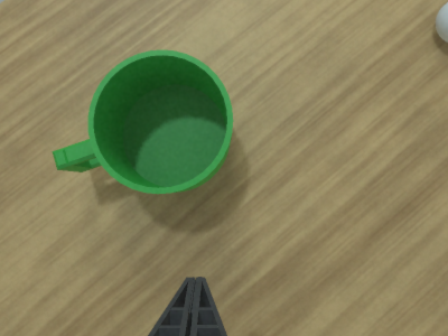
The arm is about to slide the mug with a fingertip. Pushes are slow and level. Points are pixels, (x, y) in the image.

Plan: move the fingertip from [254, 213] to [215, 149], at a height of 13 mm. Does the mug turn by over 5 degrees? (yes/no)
yes
